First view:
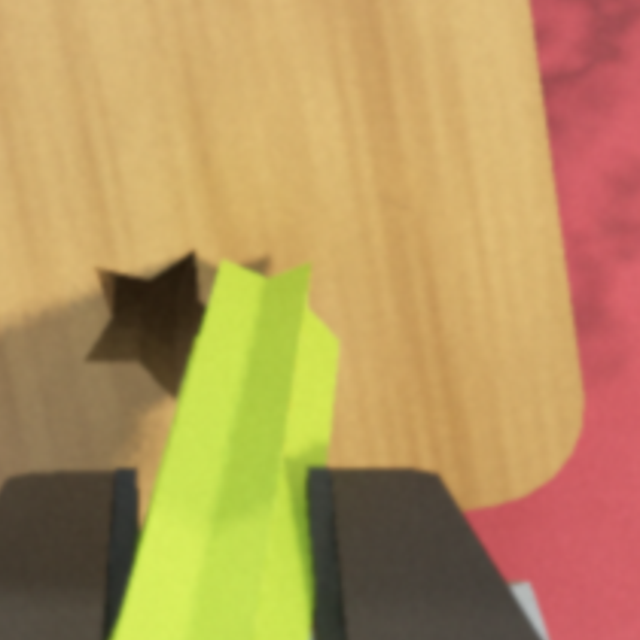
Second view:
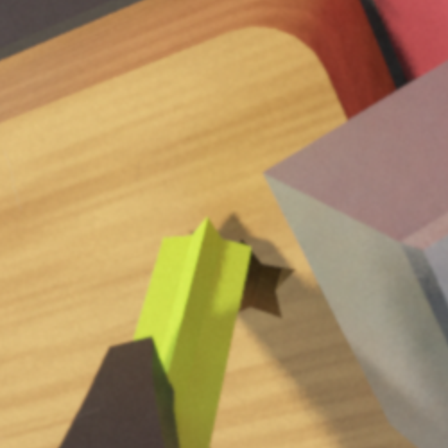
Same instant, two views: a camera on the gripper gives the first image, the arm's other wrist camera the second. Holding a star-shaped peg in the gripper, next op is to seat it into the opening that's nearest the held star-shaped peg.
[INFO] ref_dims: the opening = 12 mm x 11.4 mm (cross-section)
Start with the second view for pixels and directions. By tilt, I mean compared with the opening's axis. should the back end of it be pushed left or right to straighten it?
left
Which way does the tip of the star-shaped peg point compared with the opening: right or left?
Left
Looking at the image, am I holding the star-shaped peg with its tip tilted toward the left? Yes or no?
Yes
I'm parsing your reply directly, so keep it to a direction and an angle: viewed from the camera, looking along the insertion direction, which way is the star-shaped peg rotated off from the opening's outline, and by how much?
clockwise 10°
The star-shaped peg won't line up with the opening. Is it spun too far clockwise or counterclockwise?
It's spun 10° too far clockwise.
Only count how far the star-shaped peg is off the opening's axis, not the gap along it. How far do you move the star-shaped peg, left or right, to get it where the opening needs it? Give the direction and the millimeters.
5.7 mm right
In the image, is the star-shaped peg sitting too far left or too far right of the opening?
Left
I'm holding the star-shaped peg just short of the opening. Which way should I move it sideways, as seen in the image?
Right.
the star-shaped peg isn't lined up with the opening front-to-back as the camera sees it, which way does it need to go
back, away from the camera
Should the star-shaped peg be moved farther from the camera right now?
Yes
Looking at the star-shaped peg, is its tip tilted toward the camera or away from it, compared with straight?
toward
